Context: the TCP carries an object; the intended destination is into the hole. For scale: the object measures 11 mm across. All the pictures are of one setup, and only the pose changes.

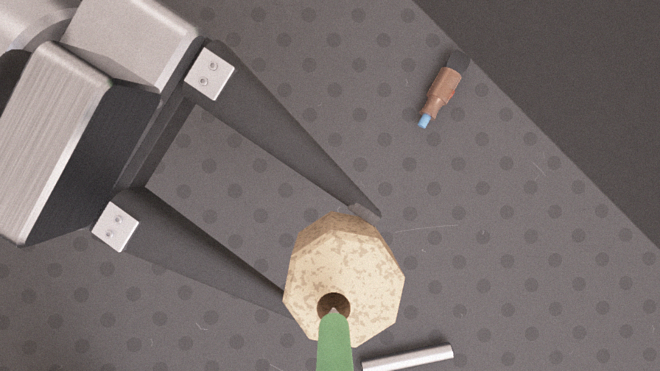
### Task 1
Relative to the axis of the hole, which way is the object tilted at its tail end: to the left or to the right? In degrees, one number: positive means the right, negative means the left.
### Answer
0
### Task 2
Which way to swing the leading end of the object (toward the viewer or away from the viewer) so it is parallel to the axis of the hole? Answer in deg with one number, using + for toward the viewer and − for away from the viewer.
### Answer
0
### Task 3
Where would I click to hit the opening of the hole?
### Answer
[333, 308]
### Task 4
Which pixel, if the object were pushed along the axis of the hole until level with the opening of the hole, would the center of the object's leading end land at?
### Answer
[333, 308]
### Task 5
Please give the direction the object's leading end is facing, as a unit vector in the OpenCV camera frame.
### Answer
[0.00, -0.12, 0.99]

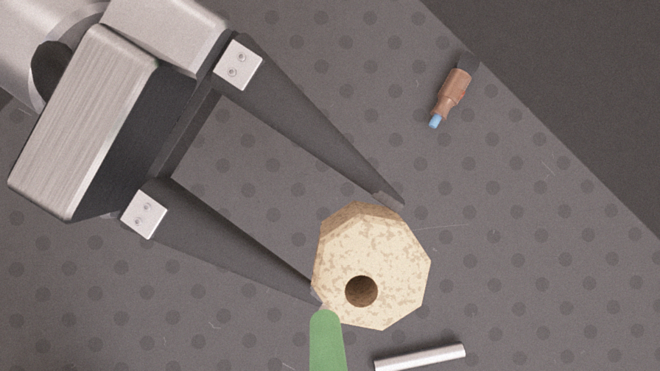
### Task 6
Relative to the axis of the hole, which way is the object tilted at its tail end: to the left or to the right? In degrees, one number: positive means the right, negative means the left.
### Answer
+2
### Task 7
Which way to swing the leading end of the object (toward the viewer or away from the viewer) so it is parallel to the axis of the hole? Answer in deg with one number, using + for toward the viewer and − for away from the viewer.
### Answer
-3
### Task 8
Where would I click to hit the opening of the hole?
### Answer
[361, 291]
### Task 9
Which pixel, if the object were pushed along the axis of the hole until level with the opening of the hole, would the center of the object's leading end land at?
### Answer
[323, 300]
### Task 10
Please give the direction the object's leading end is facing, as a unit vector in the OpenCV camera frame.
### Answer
[-0.04, -0.14, 0.99]

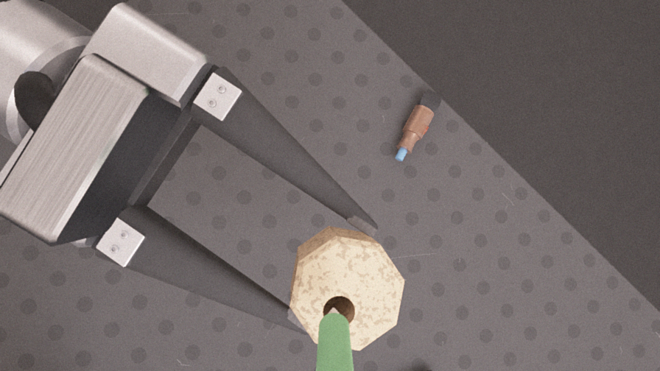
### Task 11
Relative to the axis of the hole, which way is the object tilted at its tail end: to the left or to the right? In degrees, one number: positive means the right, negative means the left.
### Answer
-6
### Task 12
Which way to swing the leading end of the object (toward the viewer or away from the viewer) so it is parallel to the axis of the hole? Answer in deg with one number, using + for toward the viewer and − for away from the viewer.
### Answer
-4
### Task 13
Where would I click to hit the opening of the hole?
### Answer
[339, 312]
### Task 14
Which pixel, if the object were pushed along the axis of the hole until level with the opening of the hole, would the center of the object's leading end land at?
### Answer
[331, 302]
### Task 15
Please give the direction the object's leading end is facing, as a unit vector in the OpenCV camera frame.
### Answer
[0.00, -0.12, 0.99]

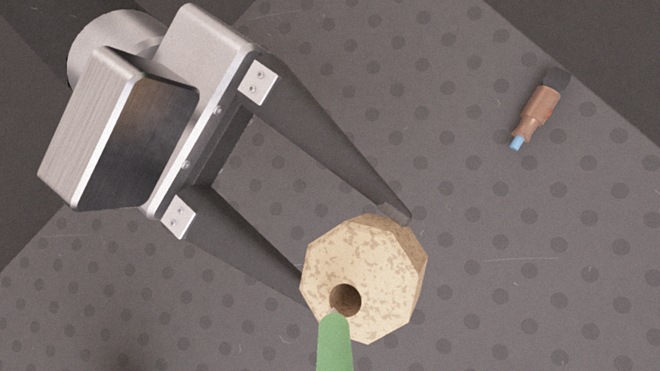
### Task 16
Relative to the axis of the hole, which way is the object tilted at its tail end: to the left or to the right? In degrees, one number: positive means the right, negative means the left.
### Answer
+17
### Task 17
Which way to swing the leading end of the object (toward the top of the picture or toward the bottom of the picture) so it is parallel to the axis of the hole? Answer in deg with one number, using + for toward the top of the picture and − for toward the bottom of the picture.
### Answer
-6
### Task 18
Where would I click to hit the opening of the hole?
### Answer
[345, 300]
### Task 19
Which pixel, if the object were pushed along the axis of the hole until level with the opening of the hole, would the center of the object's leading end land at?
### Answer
[335, 307]
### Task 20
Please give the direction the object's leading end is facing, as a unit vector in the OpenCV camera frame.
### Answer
[0.00, -0.12, 0.99]

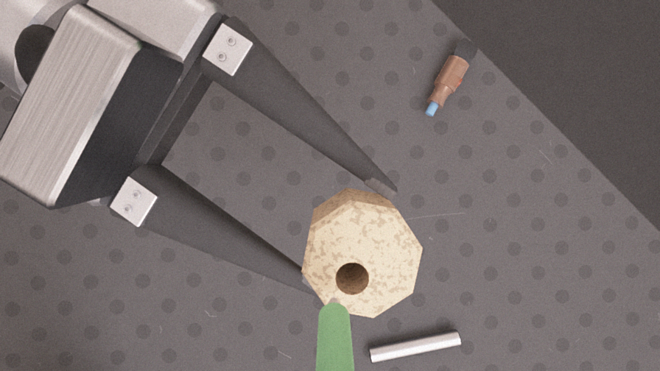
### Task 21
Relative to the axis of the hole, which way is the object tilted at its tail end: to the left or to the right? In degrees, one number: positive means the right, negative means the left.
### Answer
0
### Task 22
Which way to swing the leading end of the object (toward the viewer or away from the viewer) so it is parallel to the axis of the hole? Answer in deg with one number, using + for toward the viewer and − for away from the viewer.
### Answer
-3
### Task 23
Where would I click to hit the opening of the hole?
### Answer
[352, 278]
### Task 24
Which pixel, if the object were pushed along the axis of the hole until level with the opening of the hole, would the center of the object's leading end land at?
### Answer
[333, 293]
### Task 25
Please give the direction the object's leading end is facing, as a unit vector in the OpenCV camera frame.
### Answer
[0.00, -0.18, 0.98]

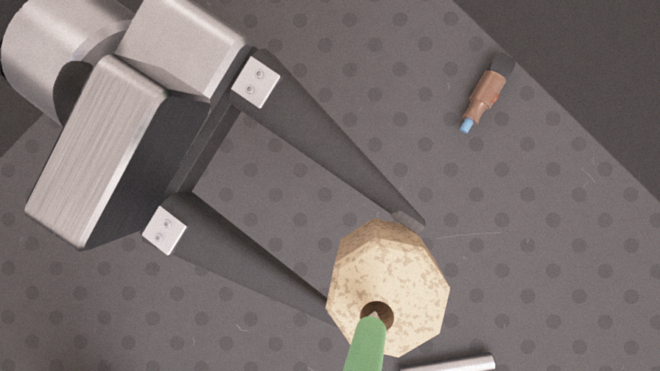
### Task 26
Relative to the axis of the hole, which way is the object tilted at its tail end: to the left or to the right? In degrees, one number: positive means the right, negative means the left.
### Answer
-6
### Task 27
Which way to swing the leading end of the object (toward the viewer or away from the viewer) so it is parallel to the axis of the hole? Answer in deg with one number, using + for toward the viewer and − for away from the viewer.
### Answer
+1
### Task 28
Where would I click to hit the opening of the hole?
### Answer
[376, 317]
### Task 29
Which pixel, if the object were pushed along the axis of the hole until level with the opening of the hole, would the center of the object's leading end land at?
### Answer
[374, 312]
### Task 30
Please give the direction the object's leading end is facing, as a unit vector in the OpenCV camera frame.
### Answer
[0.18, -0.10, 0.98]

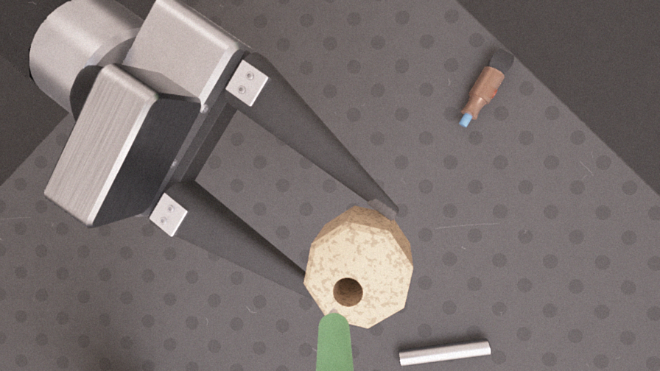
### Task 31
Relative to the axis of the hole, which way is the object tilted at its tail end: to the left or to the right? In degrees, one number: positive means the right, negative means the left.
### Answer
+8
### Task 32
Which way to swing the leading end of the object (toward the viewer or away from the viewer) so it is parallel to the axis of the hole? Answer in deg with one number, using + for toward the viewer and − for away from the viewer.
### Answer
+3
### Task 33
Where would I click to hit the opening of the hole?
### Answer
[347, 292]
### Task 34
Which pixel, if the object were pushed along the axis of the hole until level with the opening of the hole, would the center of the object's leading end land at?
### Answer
[340, 288]
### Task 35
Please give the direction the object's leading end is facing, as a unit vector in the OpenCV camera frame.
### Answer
[0.00, -0.12, 0.99]

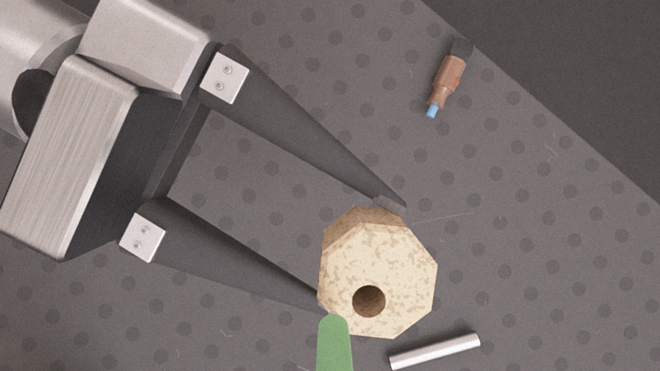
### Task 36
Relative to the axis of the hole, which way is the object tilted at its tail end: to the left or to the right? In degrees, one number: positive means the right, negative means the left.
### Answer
0
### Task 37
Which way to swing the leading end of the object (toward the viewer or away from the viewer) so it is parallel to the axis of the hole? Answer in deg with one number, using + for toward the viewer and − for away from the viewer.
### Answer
0
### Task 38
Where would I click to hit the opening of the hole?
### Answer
[368, 301]
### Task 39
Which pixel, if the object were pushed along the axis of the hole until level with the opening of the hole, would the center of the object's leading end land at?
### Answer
[333, 310]
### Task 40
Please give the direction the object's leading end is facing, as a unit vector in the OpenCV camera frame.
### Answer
[0.00, -0.11, 0.99]
